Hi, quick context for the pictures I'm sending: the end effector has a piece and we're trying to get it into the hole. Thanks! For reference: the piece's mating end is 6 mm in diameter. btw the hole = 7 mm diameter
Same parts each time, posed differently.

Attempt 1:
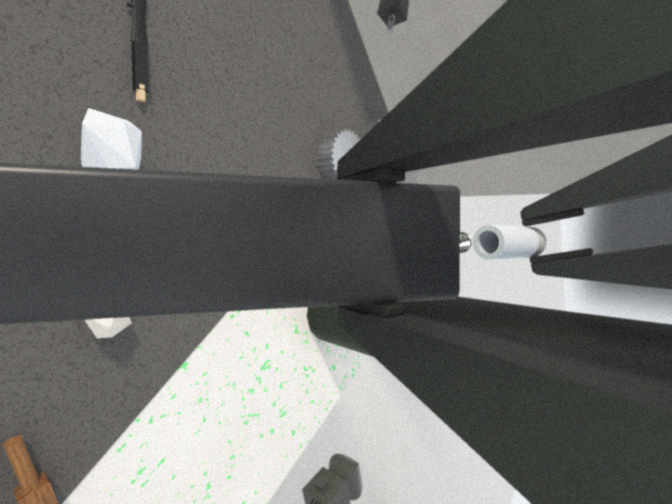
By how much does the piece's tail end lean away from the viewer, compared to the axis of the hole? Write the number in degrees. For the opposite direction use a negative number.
0
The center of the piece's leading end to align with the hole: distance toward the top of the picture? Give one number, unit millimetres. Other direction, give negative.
0.0
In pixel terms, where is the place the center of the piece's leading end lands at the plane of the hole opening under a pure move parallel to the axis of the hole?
[488, 242]
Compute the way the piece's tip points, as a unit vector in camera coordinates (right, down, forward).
[0.82, -0.02, 0.57]
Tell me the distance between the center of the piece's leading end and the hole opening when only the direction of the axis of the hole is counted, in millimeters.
12.0 mm

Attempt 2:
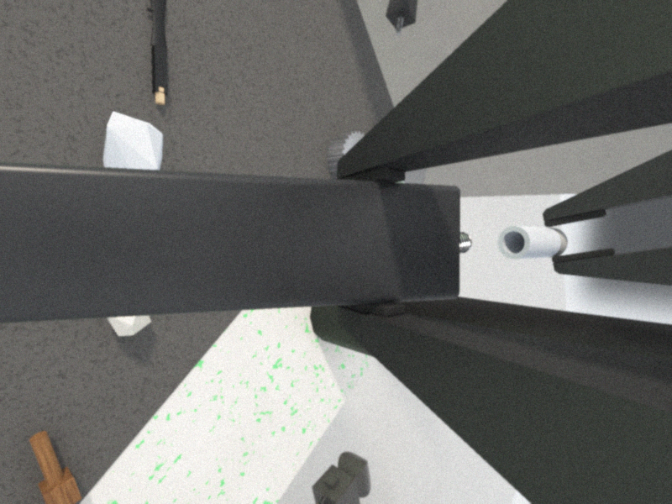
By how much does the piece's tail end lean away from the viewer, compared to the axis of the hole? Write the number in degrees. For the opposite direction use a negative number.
0
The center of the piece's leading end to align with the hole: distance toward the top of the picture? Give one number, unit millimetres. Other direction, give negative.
0.0
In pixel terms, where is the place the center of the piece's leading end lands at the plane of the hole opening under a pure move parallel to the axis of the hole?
[507, 242]
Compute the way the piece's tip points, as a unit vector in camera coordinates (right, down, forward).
[0.82, -0.02, 0.57]
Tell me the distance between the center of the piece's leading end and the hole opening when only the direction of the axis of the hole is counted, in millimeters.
22.1 mm
